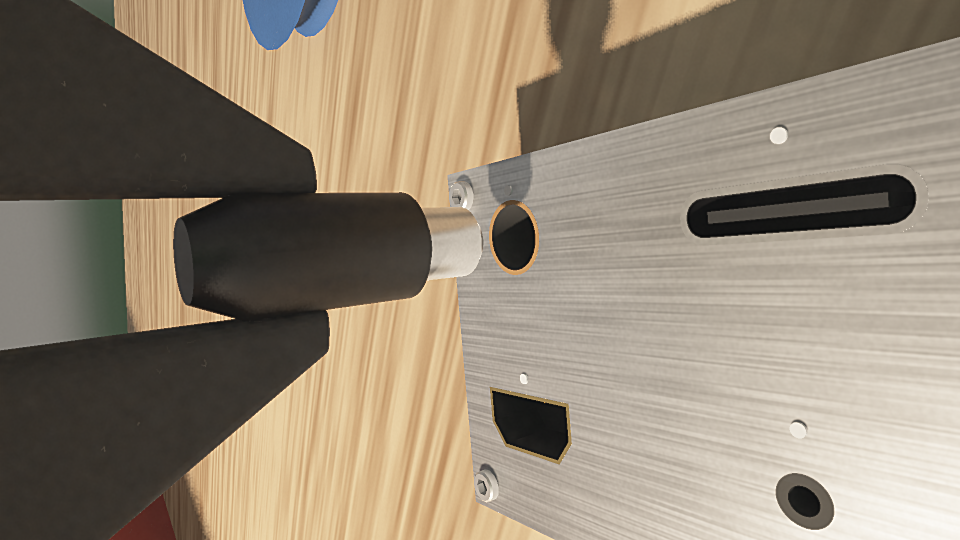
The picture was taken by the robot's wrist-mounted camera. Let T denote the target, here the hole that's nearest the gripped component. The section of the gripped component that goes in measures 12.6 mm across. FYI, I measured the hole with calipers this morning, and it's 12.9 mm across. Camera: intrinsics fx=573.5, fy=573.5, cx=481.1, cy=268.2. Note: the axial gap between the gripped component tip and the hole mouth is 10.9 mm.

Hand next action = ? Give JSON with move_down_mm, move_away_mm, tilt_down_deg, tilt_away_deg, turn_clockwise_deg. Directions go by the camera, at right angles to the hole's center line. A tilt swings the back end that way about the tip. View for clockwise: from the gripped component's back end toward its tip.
{"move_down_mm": 0.0, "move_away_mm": 0.0, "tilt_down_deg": 0, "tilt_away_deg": 0, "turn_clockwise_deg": 0}

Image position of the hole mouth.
(512, 237)

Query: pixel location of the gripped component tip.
(468, 240)

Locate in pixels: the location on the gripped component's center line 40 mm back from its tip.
(241, 257)

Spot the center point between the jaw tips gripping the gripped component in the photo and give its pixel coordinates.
(314, 252)

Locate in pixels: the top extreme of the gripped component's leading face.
(466, 216)

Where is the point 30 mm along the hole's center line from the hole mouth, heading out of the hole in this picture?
(375, 247)

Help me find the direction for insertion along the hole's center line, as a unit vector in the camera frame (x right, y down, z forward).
[0.78, -0.09, 0.62]

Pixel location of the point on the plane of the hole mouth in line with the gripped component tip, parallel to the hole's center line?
(513, 237)
